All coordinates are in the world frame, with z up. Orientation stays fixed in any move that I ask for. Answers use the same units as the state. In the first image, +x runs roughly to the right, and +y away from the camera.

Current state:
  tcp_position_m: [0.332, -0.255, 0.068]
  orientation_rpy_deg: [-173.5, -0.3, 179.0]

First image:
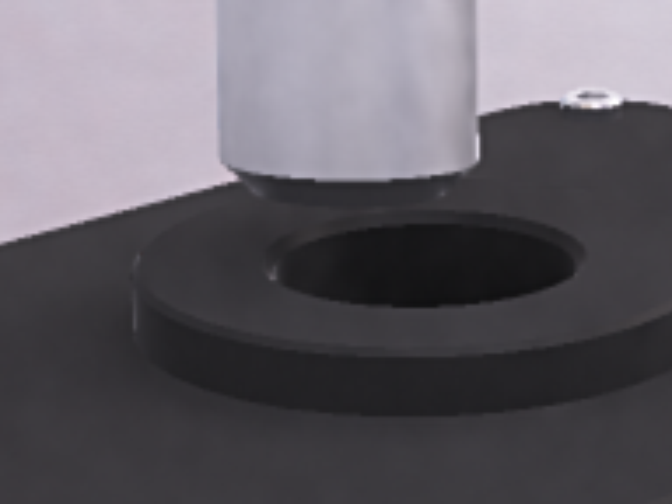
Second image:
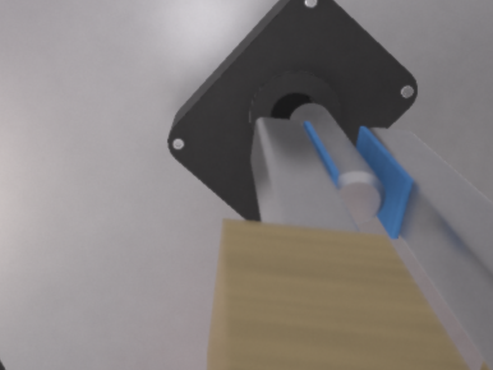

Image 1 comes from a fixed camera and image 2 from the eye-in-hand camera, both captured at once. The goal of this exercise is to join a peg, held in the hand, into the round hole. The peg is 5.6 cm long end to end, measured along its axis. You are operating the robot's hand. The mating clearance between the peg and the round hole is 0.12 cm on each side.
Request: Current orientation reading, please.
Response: [-173.5, -0.3, 179.0]
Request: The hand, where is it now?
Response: [0.332, -0.255, 0.068]
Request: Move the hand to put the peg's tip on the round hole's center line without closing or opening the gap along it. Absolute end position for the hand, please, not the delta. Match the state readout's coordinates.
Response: [0.336, -0.256, 0.068]
